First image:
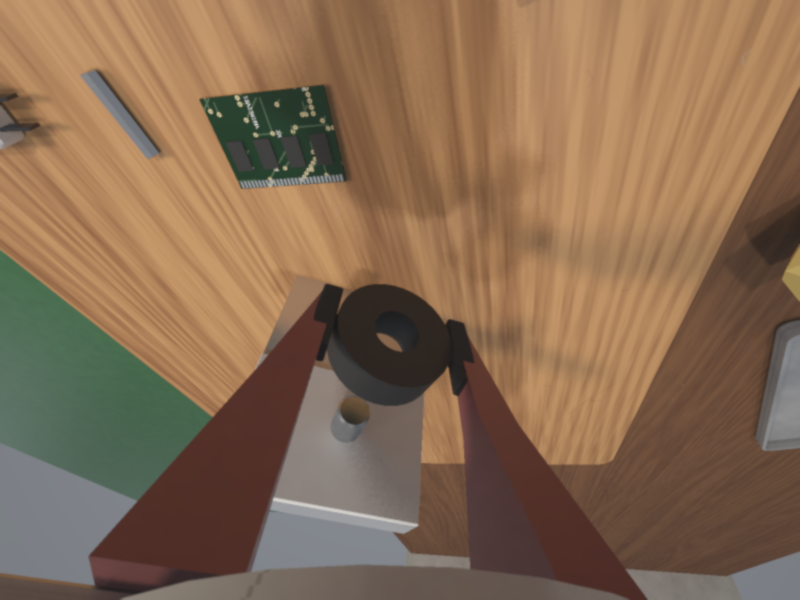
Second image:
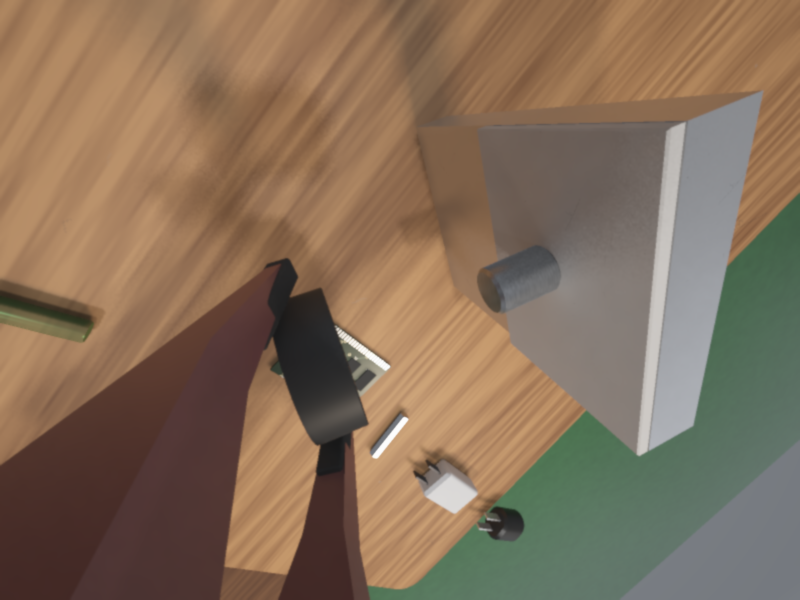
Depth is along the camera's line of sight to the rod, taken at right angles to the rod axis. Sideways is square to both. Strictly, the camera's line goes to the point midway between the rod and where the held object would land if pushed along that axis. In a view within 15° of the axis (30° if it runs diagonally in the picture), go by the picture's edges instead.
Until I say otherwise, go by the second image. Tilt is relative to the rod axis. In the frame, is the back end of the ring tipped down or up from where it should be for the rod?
up
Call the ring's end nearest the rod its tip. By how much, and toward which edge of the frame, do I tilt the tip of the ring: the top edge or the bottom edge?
4° toward the top edge
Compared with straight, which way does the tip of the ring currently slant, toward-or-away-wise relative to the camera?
Away from the camera
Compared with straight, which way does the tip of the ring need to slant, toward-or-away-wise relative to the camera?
Toward the camera
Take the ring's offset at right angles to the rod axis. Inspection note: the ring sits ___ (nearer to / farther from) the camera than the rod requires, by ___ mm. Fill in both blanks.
Farther from, 1.5 mm
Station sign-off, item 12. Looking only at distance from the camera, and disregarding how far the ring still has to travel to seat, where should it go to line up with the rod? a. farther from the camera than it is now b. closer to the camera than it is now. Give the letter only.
b
